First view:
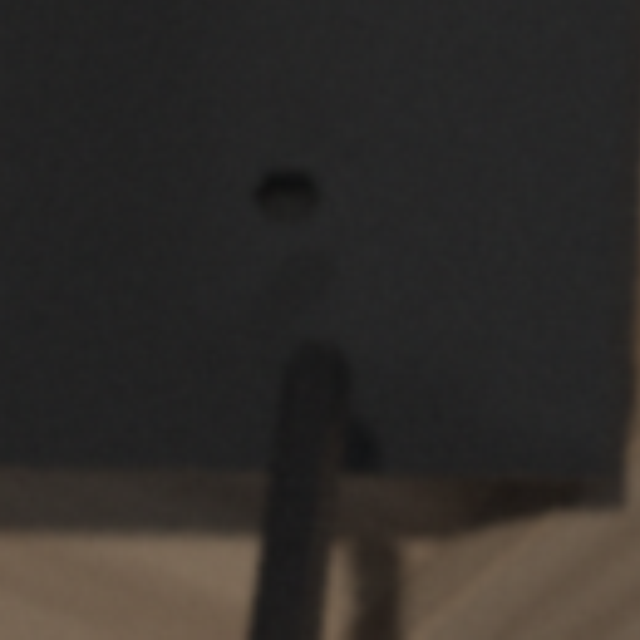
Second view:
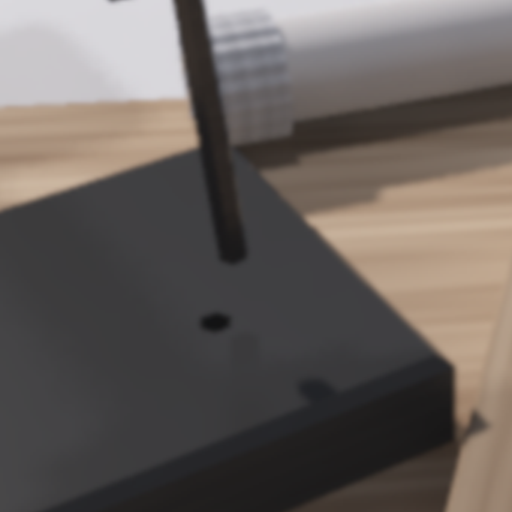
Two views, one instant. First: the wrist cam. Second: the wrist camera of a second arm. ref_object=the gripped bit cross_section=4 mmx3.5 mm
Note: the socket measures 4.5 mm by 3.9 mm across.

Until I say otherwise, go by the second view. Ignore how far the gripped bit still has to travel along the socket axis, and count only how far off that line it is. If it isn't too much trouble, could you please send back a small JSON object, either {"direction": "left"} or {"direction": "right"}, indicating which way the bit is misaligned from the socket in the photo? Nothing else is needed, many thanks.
{"direction": "right"}

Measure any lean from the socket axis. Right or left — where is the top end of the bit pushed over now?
It is pushed over to the left.

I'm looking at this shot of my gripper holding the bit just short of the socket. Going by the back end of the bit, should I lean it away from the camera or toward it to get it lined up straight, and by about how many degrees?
Away from the camera, 6°

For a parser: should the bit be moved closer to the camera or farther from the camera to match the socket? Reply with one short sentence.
It should be moved farther from the camera.

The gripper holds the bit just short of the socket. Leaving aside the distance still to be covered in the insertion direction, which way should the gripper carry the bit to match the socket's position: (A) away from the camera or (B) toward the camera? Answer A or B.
A
